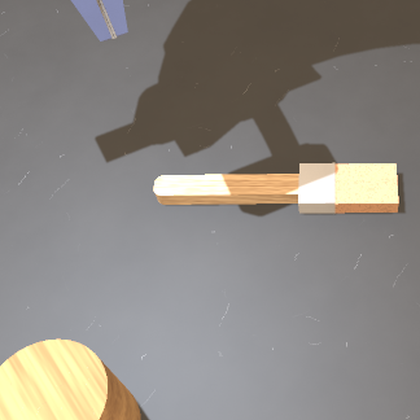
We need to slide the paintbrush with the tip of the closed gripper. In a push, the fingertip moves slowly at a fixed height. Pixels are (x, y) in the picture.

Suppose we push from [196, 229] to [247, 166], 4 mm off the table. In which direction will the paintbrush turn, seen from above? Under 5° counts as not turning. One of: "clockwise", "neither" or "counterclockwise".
clockwise
